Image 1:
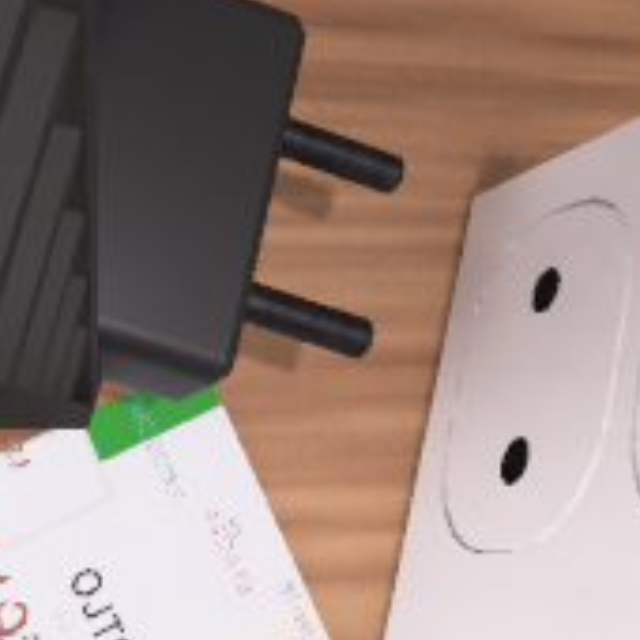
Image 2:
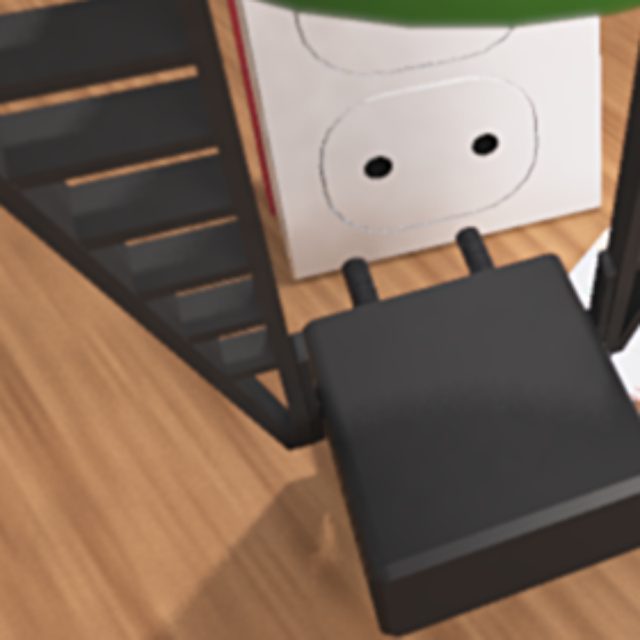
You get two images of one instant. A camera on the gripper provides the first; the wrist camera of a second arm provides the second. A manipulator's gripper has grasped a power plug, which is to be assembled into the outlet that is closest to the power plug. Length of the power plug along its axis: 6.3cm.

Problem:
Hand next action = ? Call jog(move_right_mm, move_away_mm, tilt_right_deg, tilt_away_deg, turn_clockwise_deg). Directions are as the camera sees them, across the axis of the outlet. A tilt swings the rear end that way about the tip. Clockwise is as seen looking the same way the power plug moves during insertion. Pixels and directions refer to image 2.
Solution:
jog(8.9, -2.9, -1, -1, 1)

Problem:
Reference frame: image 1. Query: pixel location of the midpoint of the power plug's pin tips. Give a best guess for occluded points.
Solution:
[382, 256]

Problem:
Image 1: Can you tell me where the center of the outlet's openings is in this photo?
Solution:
[530, 373]

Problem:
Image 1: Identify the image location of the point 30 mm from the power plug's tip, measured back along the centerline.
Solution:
[121, 168]

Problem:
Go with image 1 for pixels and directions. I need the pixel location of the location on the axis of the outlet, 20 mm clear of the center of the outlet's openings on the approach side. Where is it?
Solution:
[363, 312]

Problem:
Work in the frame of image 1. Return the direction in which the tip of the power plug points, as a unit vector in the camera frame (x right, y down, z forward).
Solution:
[0.93, 0.31, 0.22]

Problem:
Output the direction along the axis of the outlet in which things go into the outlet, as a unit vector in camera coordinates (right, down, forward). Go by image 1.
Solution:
[0.91, 0.33, 0.23]

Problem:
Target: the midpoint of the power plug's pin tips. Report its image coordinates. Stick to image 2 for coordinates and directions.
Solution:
[411, 249]

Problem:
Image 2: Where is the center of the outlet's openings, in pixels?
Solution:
[432, 156]

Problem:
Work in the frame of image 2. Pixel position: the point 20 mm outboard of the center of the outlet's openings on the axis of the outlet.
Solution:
[461, 227]

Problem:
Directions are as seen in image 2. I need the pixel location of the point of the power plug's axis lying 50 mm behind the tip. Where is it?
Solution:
[502, 483]

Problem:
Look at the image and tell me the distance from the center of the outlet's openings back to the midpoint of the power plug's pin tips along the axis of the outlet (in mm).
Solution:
17.3 mm

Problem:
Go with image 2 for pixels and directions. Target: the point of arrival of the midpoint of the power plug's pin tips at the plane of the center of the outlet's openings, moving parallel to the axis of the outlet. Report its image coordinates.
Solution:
[388, 186]

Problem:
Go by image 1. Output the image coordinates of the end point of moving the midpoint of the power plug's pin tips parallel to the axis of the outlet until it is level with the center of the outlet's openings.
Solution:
[520, 308]

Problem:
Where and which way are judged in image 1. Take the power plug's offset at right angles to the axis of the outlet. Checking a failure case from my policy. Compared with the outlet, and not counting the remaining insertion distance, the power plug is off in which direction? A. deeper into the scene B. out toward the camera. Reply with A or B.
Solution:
A
